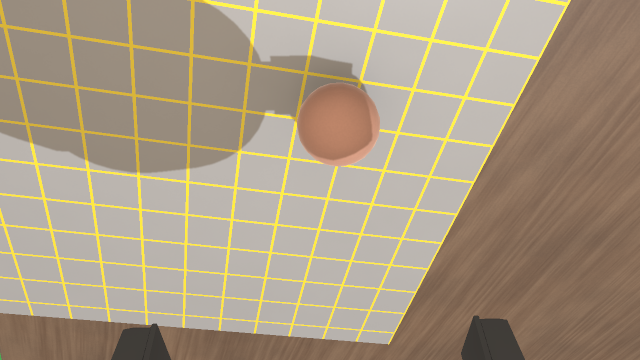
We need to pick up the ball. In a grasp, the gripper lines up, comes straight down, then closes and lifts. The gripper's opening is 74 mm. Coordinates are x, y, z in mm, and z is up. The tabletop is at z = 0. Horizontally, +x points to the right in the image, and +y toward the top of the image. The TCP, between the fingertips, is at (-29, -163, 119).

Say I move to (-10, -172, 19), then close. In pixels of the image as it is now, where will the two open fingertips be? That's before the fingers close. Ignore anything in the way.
(266, 126) and (451, 123)

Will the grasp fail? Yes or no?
No

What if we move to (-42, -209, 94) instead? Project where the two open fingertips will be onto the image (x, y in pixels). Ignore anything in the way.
(169, 348) and (387, 342)

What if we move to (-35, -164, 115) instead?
(146, 331) and (441, 323)

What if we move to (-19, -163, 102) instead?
(213, 284) and (486, 277)

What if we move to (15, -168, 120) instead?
(342, 351) and (636, 343)
